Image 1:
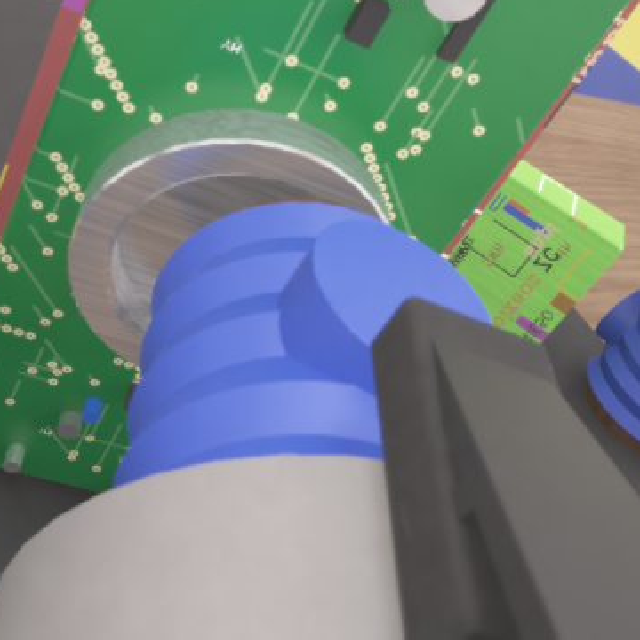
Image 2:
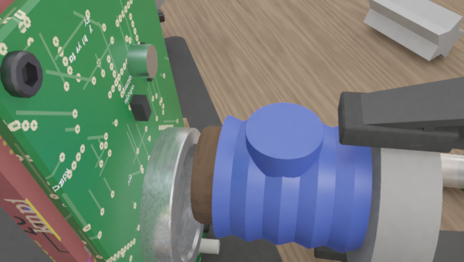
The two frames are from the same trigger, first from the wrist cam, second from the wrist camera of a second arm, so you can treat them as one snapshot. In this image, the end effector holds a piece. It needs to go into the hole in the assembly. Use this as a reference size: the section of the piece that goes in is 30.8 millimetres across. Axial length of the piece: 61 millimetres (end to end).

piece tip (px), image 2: (202, 173)
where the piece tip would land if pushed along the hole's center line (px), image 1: (296, 270)
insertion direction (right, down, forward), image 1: [-0.04, -0.55, 0.84]
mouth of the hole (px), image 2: (192, 201)
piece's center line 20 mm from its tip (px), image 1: (298, 399)
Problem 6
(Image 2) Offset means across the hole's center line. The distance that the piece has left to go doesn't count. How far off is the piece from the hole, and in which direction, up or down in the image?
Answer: 8.8 mm up
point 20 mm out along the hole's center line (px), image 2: (256, 205)
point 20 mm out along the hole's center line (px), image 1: (230, 391)
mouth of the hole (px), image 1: (234, 280)
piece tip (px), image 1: (297, 283)
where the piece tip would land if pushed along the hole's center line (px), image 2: (194, 173)
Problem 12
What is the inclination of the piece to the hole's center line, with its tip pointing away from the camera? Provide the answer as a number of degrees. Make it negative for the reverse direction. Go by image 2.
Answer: 0
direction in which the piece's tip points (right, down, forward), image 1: [0.00, -0.55, 0.84]
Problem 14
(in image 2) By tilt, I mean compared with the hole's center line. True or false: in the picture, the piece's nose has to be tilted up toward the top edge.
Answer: False
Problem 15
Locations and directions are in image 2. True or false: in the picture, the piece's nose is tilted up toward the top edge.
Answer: True
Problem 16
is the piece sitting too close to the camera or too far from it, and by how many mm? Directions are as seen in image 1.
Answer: too close to the camera, 1.4 mm
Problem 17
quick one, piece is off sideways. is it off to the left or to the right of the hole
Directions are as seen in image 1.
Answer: to the right
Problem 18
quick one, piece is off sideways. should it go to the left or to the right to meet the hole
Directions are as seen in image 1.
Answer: to the left
